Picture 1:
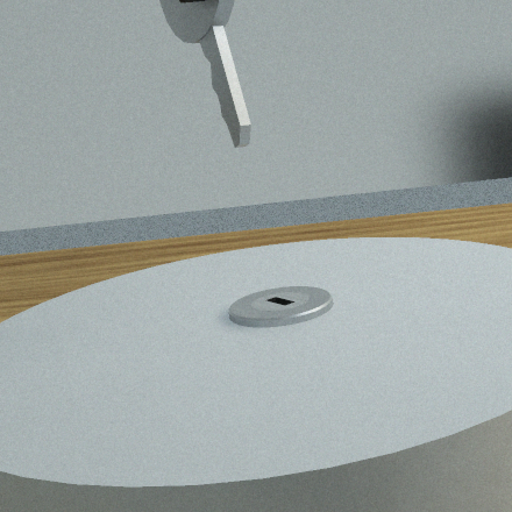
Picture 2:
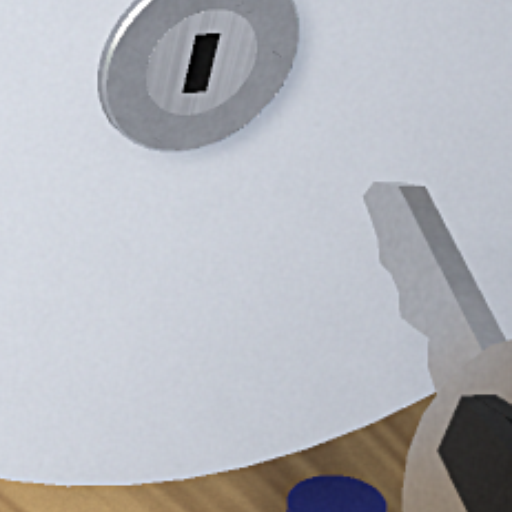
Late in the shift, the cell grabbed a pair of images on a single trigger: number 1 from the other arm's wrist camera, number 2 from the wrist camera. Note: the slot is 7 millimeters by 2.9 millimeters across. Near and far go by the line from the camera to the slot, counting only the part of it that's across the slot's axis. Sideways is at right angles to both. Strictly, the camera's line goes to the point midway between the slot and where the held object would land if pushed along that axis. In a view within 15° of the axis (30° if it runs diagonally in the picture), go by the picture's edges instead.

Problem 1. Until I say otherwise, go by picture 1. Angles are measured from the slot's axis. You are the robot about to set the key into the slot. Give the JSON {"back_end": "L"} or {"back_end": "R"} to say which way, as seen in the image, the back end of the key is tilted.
{"back_end": "L"}
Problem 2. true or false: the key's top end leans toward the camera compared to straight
false
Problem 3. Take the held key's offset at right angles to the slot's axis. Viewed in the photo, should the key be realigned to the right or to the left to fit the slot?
Right
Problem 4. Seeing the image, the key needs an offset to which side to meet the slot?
The right
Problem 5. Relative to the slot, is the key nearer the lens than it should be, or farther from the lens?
Nearer
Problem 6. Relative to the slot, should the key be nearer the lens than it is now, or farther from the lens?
Farther
